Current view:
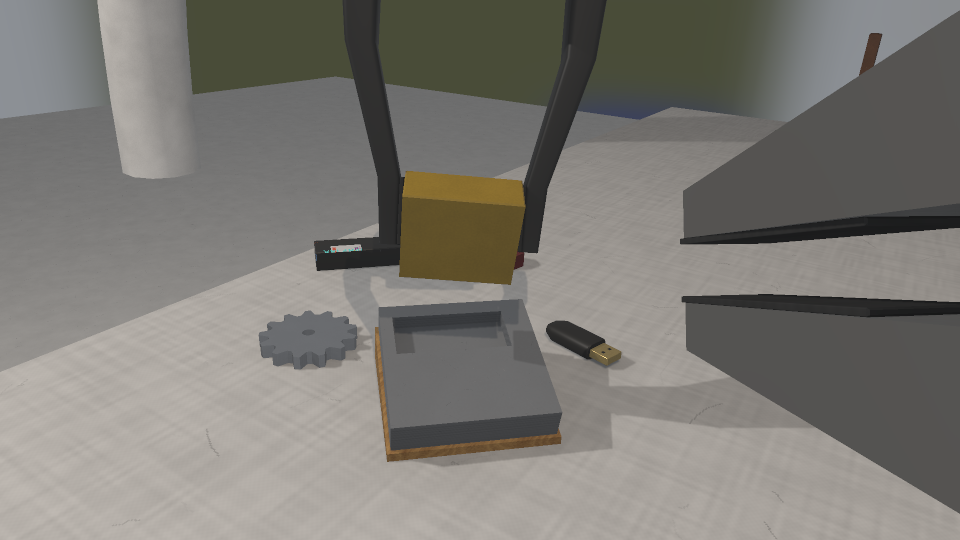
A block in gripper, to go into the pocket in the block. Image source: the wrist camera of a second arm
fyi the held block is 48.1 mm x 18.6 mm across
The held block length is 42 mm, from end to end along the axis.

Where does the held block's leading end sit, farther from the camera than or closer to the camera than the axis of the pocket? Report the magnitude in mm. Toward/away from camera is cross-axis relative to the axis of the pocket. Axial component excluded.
Farther, 2.5 mm
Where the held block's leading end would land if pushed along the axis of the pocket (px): [450, 327]
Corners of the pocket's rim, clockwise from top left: [392, 317], [501, 311], [512, 345], [396, 354]
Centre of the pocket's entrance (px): [451, 331]
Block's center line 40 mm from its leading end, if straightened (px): [462, 190]

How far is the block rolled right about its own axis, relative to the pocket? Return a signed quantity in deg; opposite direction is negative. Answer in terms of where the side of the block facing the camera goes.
-9.6

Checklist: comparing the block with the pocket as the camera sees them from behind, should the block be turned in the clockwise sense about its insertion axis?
No
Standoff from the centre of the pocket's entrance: 36.3 mm
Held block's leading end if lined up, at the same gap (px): [456, 271]

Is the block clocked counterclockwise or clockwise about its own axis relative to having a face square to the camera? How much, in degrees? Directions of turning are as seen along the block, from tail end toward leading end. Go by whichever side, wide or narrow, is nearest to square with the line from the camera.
Counterclockwise, 3.4°

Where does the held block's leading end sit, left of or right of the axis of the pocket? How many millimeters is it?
Left, 0.6 mm
